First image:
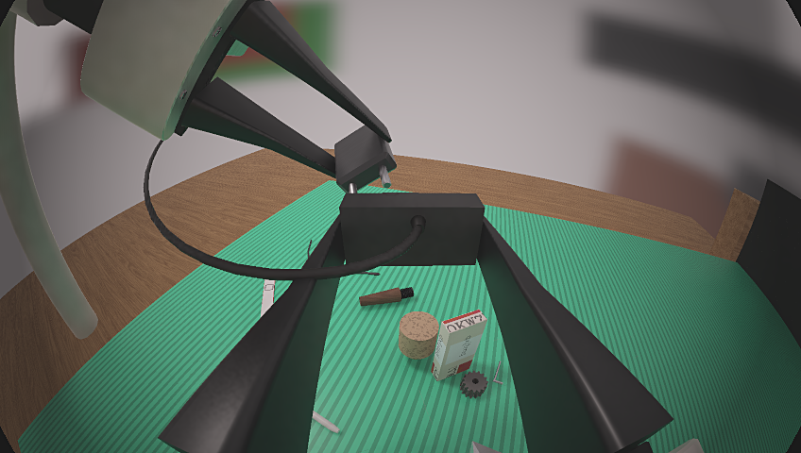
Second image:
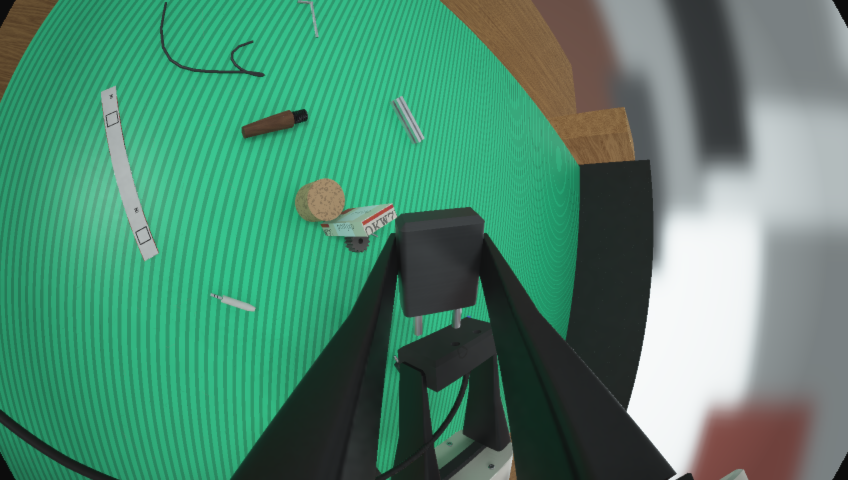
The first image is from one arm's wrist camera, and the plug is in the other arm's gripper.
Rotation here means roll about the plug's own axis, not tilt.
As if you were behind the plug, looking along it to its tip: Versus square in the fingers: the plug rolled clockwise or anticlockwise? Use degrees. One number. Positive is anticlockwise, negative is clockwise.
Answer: 14.7
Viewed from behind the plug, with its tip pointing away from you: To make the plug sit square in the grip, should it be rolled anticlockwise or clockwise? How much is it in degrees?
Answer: 14.7° clockwise
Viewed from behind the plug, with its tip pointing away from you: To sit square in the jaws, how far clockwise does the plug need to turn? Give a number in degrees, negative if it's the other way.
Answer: 14.7
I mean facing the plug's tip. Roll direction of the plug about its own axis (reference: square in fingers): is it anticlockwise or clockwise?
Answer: Clockwise
